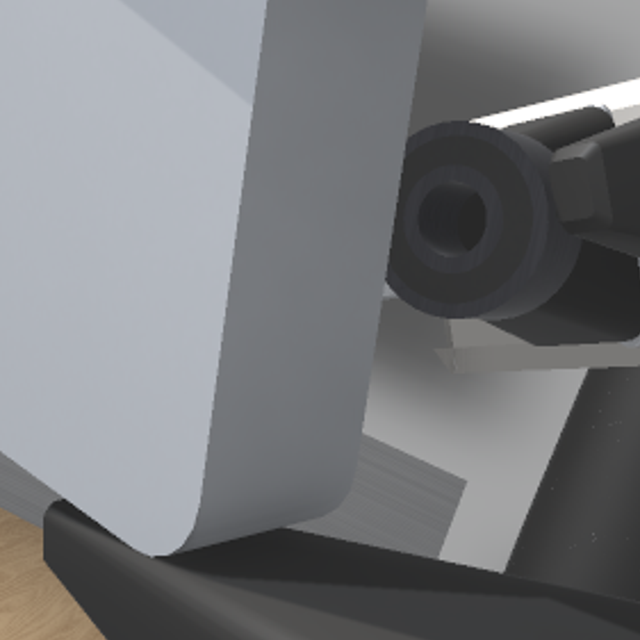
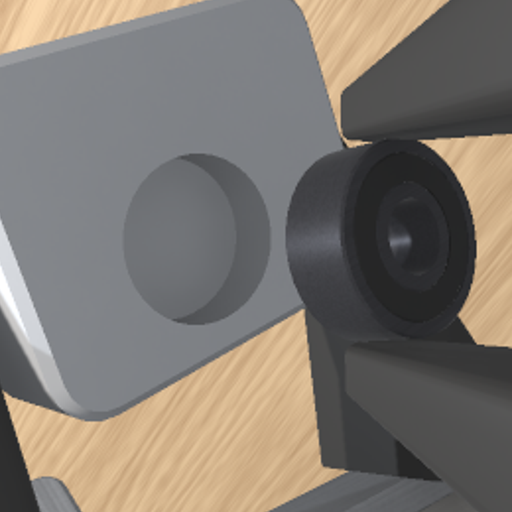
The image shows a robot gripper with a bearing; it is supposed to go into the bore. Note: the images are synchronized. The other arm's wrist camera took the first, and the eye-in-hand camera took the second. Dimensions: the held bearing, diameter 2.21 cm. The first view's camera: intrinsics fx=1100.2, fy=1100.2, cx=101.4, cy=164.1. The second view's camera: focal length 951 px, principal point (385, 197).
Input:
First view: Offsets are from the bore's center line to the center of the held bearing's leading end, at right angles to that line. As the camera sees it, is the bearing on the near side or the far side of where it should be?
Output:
the near side

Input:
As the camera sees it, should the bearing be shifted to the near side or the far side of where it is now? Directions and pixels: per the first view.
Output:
the far side

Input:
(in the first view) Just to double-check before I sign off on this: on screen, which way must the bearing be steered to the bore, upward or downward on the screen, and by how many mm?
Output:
Upward, 4 mm

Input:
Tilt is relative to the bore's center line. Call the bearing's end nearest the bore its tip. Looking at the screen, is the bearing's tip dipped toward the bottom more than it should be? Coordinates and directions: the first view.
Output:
No

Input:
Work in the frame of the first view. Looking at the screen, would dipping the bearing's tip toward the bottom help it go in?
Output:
Yes

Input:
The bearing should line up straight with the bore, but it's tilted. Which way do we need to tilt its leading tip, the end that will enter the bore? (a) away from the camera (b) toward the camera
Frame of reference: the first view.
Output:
a
